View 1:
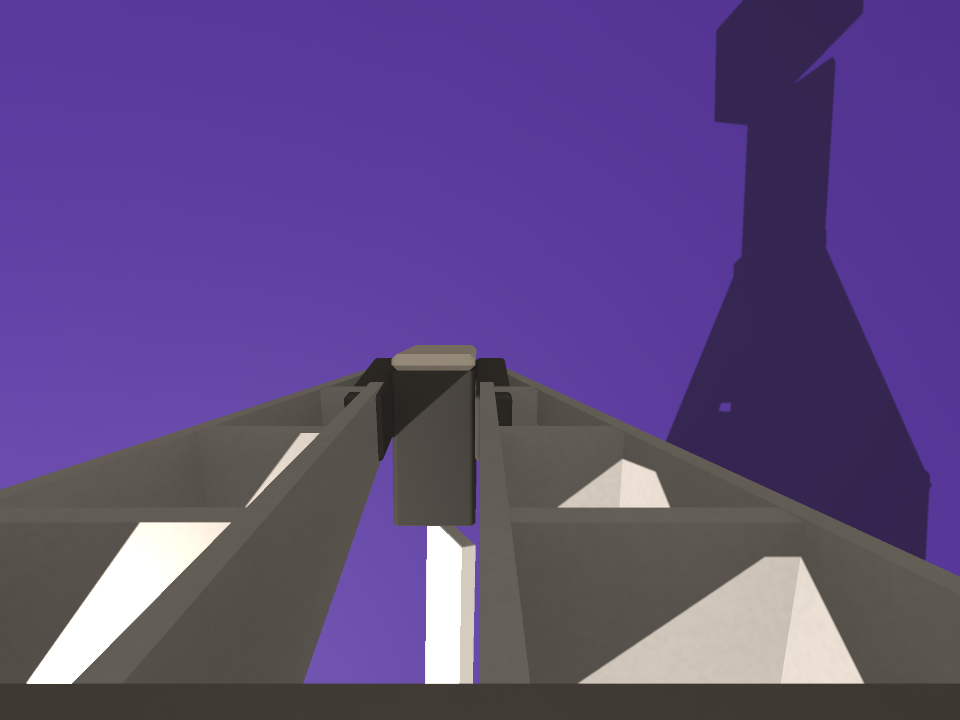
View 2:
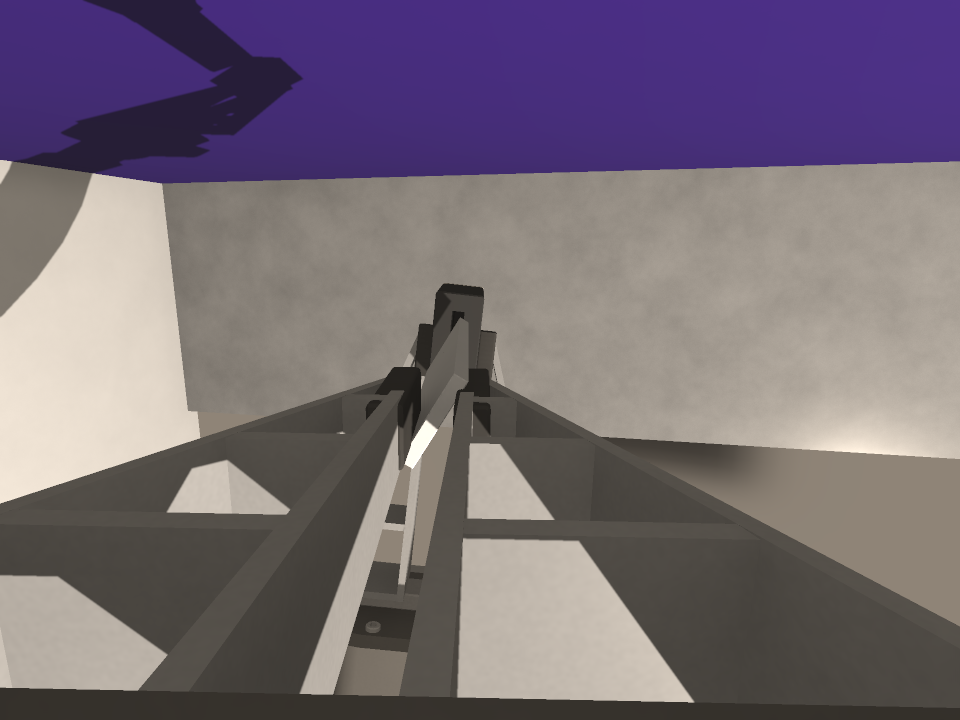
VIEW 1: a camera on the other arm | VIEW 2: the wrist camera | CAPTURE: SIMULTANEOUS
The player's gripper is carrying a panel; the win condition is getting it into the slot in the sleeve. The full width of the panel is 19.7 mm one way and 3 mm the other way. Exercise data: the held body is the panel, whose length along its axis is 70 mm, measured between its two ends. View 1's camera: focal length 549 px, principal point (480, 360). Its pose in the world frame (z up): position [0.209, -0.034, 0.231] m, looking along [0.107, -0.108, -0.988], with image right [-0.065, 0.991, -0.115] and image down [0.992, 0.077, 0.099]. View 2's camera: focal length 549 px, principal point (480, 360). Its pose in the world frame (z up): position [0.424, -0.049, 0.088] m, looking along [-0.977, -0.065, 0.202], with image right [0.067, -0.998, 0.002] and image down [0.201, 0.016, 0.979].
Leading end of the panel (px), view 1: (449, 527)
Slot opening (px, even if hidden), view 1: (440, 498)
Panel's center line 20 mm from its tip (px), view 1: (448, 616)
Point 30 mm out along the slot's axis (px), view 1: (441, 632)
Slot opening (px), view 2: (455, 343)
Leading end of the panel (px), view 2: (447, 346)
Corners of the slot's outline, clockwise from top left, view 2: (452, 310), (464, 312), (457, 375), (445, 373)
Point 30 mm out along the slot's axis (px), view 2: (449, 365)
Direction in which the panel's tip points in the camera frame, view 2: [-0.02, -0.22, 0.98]
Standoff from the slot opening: 6.5 mm
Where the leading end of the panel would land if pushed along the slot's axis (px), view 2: (448, 342)
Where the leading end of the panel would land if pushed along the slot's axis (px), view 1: (449, 498)
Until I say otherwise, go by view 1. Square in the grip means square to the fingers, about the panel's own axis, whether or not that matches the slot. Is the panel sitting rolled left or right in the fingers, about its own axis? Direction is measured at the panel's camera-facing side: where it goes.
Right
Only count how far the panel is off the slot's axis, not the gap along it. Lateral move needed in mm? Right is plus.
-2.0 mm
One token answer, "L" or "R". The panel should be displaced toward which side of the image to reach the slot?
L
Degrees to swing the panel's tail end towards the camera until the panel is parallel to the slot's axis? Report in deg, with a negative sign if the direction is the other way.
+0.2
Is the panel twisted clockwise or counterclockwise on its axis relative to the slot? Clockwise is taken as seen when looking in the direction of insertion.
Clockwise
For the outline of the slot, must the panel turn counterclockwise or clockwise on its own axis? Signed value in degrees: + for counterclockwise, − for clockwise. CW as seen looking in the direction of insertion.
+25.5
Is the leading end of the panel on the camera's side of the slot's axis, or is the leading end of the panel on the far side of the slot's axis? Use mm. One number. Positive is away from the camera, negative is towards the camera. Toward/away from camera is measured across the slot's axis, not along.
-0.2
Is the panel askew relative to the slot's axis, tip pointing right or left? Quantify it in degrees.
1.1 degrees right
